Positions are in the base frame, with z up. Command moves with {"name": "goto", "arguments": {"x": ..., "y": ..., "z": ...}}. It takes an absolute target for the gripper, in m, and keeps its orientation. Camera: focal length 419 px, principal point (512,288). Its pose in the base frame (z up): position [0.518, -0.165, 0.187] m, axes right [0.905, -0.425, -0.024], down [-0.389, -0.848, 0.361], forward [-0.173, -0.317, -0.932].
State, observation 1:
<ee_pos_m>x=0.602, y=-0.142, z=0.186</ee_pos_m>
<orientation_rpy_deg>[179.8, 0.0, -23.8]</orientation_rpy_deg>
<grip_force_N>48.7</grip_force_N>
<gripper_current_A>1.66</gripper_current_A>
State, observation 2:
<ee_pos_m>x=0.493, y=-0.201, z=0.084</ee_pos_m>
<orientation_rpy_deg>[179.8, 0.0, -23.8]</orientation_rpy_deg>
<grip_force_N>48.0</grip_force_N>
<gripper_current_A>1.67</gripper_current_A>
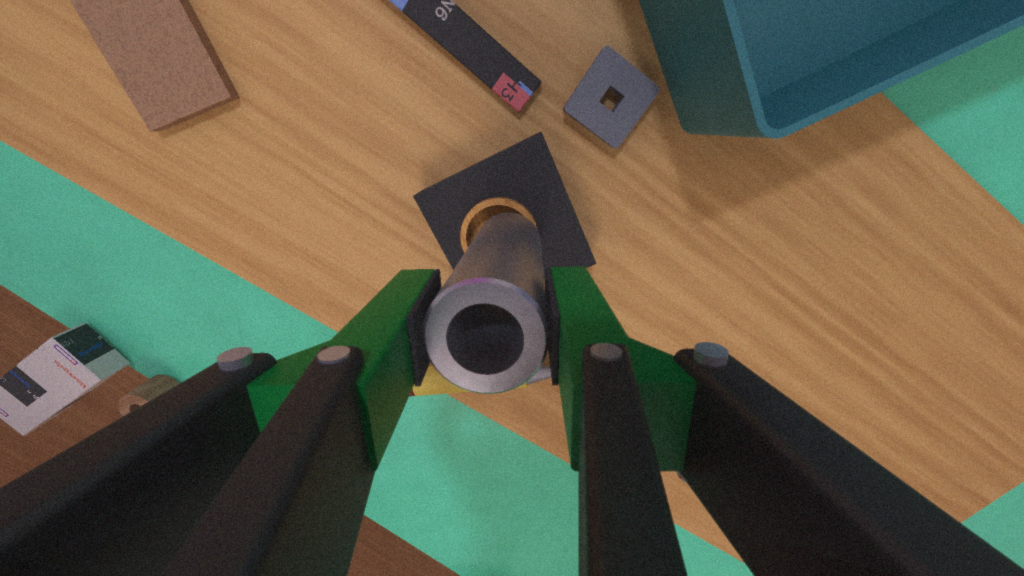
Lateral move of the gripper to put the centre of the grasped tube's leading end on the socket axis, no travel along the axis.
{"name": "goto", "arguments": {"x": 0.490, "y": -0.197, "z": 0.084}}
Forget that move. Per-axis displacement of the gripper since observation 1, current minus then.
x=-0.109, y=-0.059, z=-0.102
